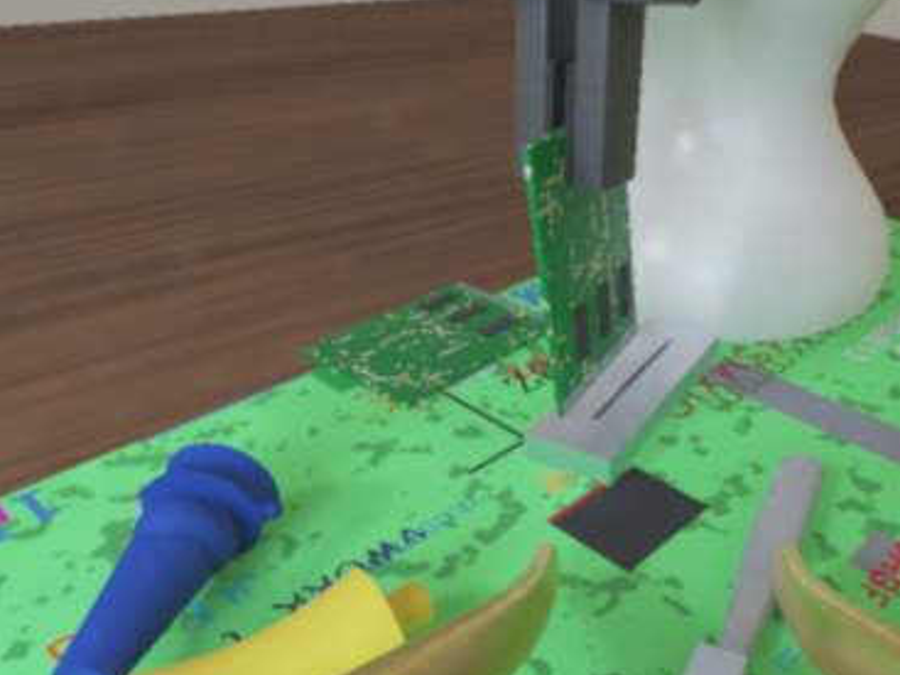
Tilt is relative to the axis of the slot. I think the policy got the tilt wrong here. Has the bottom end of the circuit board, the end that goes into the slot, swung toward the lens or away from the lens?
toward

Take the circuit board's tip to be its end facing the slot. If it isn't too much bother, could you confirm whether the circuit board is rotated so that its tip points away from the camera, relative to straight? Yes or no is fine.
No

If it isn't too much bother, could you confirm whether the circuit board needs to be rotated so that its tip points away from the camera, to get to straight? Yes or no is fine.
Yes

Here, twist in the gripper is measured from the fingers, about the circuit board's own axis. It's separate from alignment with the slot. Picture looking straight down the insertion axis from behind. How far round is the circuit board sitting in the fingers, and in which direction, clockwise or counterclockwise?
4.1° counterclockwise

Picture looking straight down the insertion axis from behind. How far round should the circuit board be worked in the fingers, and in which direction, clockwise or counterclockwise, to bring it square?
4.1° clockwise

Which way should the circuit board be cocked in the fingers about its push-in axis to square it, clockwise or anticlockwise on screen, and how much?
clockwise, 4.1°

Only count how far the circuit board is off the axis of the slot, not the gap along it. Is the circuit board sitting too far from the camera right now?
No

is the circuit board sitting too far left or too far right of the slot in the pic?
too far left

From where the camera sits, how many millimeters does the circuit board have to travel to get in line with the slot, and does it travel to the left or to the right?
10 mm, to the right

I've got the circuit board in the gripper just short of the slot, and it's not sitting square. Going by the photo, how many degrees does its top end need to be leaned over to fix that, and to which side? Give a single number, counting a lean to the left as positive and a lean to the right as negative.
-4.3°

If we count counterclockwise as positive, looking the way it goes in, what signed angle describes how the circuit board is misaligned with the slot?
4.1°

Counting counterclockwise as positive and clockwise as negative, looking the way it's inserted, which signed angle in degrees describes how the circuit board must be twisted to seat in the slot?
-4.1°

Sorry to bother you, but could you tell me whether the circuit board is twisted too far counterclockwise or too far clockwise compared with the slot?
Counterclockwise
